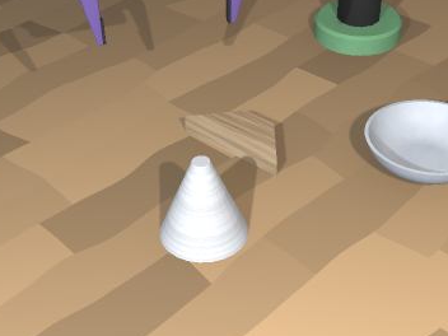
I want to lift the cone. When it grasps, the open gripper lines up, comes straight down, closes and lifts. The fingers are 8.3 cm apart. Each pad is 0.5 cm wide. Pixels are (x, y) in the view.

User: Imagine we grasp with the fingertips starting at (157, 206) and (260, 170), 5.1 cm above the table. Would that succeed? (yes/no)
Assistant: no
